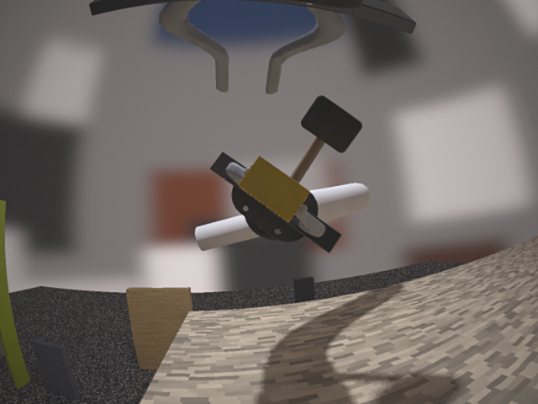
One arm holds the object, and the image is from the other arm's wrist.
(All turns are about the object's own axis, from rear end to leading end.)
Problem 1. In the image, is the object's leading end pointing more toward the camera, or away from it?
toward

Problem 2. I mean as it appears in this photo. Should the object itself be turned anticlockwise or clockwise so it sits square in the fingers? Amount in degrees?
1 deg anticlockwise
